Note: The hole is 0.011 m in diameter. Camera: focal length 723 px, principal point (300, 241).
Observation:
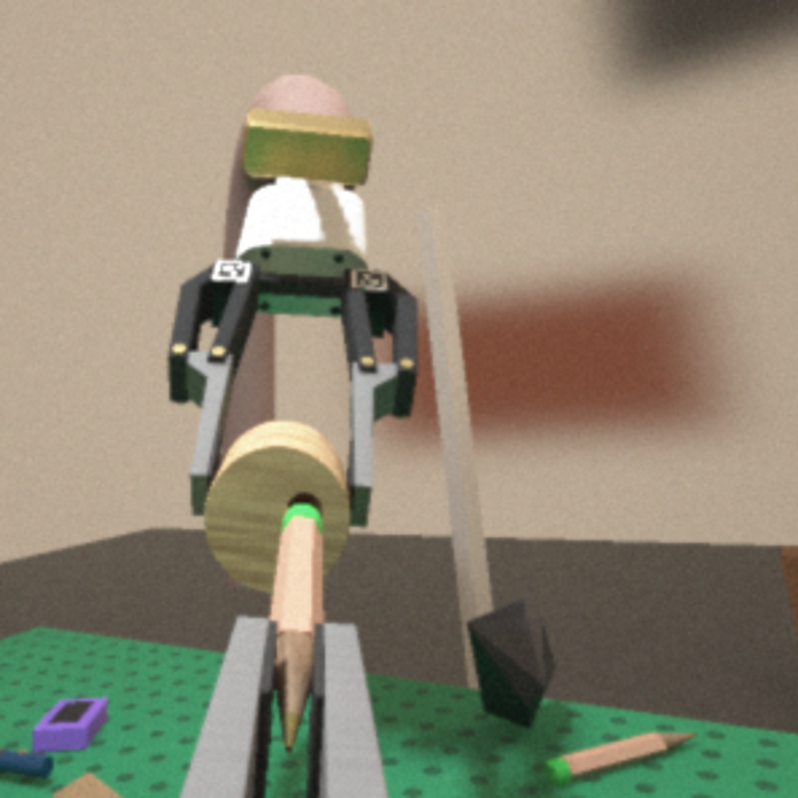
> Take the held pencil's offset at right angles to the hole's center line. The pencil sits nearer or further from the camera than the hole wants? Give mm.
Nearer, 5.7 mm.
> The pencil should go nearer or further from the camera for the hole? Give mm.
Further, 5.7 mm.
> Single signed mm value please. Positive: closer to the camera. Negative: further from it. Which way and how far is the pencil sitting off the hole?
5.7
